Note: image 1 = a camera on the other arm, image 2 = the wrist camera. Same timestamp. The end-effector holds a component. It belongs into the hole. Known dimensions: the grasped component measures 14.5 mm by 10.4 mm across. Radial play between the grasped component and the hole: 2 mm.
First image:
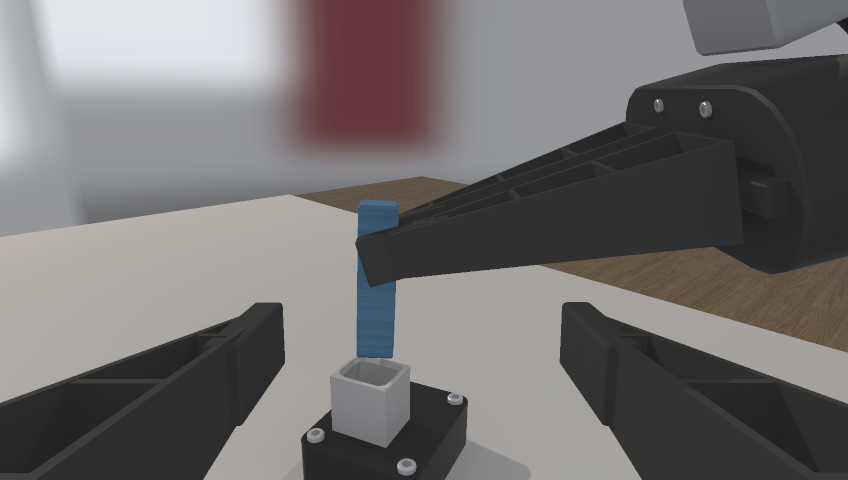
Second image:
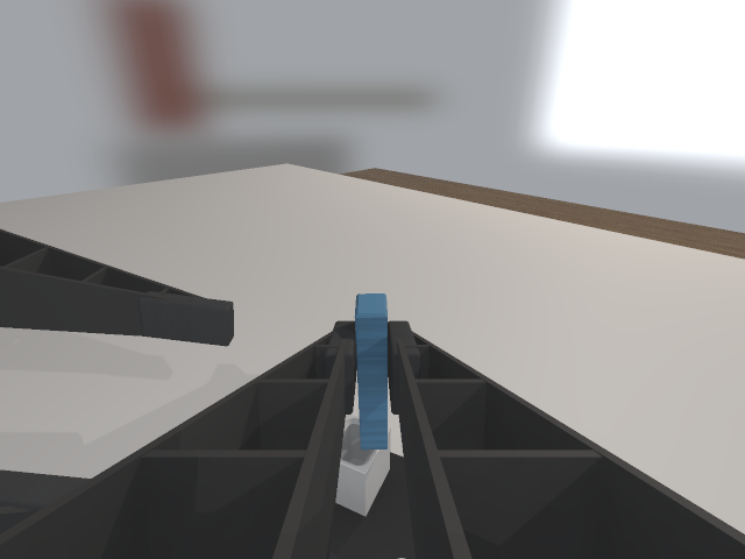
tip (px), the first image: (375, 352)
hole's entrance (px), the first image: (370, 370)
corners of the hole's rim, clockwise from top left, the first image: (340, 373), (360, 356), (400, 367), (382, 384)
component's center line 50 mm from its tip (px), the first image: (378, 234)
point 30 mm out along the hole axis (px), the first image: (369, 299)
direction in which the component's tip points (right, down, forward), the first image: [-0.05, 0.95, 0.31]
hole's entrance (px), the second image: (356, 440)
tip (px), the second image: (374, 436)
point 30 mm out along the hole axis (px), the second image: (354, 382)
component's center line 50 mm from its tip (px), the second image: (371, 333)
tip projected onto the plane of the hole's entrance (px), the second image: (374, 442)
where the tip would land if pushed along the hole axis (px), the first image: (375, 360)
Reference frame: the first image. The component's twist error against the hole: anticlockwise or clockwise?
The twist error is anticlockwise.
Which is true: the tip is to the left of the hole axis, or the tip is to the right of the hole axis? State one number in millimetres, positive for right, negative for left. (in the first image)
1.9
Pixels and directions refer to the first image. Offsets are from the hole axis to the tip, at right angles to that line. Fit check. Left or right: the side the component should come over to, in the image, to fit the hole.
Left
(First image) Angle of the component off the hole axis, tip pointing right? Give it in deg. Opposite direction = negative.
-2.0
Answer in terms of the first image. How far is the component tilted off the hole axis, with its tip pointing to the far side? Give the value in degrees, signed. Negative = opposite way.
1.1
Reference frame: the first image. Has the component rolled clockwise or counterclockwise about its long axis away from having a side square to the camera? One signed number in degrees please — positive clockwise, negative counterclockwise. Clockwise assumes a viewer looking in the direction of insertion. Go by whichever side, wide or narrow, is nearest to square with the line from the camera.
4.0
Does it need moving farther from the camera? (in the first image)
No.
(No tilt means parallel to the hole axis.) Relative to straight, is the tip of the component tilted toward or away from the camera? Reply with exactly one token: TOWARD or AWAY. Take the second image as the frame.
AWAY
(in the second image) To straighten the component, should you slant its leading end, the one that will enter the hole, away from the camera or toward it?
toward
